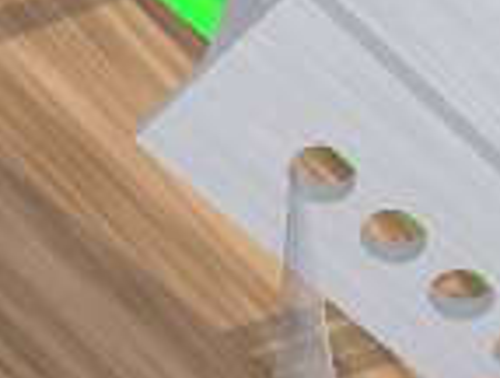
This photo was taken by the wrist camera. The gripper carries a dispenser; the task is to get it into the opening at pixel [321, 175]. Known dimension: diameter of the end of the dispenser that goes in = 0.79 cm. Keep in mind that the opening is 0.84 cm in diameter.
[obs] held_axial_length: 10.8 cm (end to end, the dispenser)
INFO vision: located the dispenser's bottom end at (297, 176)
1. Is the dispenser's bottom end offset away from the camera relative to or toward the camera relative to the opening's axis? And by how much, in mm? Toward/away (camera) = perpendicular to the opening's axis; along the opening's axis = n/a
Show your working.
Leading end at (297, 176), opening at (321, 175)
Gap along the axis ≈ 7.6 mm
Pushed straight in, it lands at (306, 139)
Its miss has a component of 31.3 px toward the camera
Scale that way ≈ 6.95 px/mm
Offset = 31.3 / 6.95 = 4.5 mm
So: toward, 4.5 mm
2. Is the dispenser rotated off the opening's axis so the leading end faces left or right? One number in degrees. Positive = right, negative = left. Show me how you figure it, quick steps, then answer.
Leading end at (297, 176)
30 mm back along its center line: (303, 359)
If it were straight, that would be at (253, 352)
The difference has a component of 51.2 px right
At about 9.95 px/mm, that's 51.2 / 9.95 = 5.1 mm
Its back end leans asin(5.1 / 30) = 10° that way, so its leading end points left
So: -10
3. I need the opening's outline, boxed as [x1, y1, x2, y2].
[287, 145, 356, 203]
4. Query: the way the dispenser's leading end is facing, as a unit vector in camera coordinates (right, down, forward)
[0.00, -0.73, 0.68]
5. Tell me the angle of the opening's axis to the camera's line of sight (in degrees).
36 deg
